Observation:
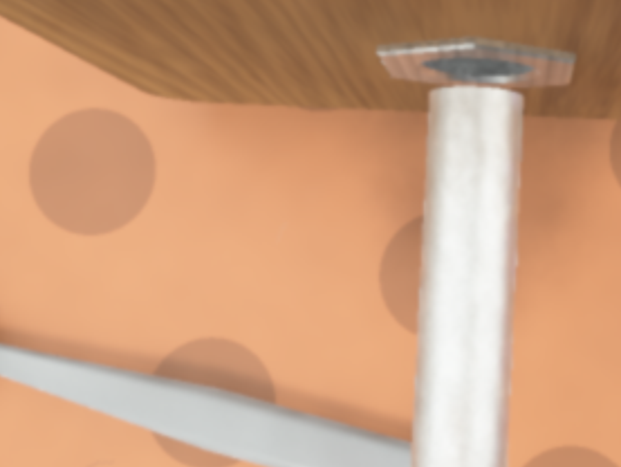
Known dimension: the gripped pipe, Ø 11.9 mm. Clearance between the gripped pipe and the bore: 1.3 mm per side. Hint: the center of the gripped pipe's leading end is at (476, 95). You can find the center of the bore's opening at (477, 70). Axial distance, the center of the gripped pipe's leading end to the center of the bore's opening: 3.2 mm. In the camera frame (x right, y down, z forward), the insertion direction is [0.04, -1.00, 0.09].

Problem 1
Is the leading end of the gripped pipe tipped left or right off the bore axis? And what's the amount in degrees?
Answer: 0°

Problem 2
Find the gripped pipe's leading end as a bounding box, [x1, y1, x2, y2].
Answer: [429, 86, 522, 104]

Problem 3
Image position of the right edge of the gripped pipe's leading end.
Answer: (523, 98)

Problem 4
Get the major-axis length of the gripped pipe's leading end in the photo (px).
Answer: 93 px

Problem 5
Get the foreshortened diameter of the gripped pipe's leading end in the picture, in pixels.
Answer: 17 px

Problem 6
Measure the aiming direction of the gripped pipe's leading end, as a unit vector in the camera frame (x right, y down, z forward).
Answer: [0.04, -0.99, 0.09]

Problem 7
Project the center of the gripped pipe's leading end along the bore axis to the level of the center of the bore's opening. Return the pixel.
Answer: (477, 71)

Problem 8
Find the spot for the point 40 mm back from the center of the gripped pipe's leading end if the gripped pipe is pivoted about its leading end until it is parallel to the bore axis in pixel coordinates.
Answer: (461, 416)
